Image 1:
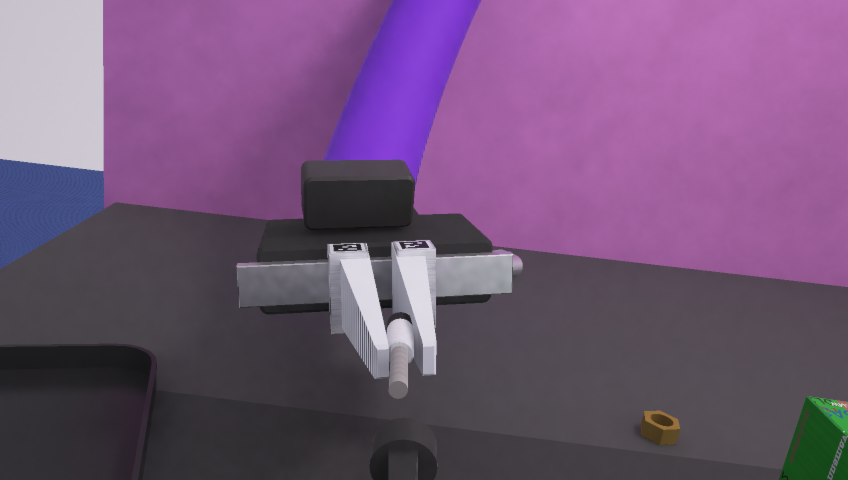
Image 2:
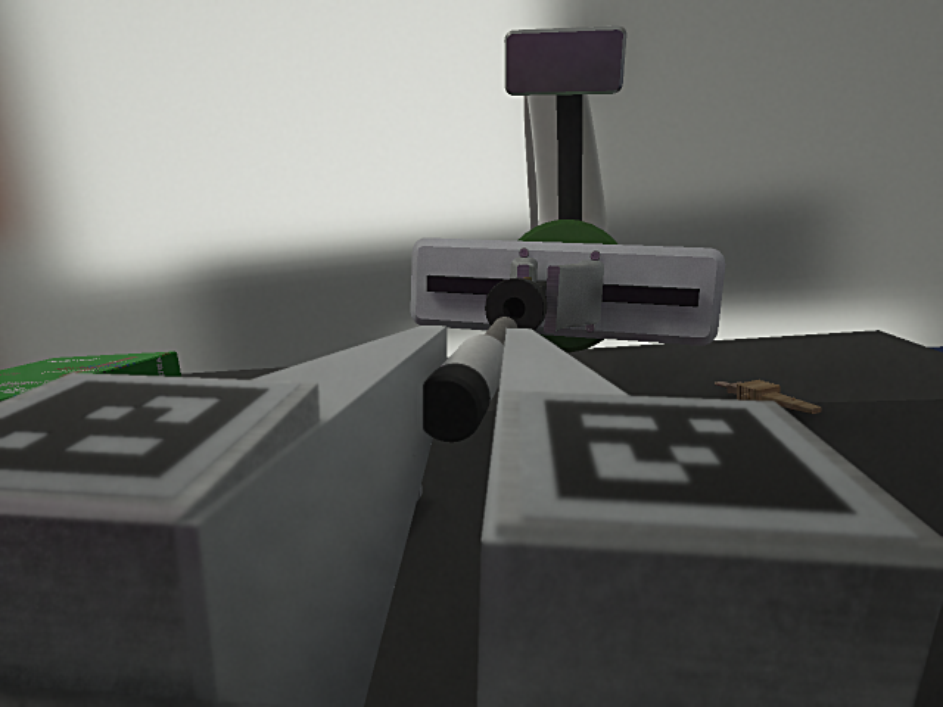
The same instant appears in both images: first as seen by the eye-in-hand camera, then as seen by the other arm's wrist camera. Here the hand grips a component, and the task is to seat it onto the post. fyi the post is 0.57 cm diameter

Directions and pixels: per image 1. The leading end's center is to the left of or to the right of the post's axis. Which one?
Right
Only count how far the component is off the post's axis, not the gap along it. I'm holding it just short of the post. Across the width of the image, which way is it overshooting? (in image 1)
To the right.
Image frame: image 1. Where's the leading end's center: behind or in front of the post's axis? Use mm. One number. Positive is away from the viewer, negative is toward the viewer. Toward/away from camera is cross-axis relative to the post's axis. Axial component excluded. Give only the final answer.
+0.6
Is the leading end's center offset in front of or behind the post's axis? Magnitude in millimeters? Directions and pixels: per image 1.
Behind, 0.6 mm
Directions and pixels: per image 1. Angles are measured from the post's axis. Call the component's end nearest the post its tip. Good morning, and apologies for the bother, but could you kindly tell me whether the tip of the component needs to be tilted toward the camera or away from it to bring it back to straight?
Away
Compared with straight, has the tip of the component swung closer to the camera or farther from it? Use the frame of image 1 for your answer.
closer
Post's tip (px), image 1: [398, 389]
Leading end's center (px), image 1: [404, 444]
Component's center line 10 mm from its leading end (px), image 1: [403, 471]
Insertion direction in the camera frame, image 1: [-0.02, -0.24, 0.97]
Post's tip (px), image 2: [505, 329]
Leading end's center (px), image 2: [514, 308]
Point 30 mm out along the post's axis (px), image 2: [522, 305]
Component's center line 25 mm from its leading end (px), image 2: [526, 303]
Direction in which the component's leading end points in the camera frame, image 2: [-0.23, 0.14, -0.96]
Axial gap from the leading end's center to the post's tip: 28.5 mm
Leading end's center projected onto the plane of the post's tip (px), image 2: [496, 331]
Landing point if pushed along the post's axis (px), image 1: [405, 391]
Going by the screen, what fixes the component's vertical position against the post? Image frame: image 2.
Bring it higher
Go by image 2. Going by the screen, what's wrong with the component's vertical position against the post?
It's low
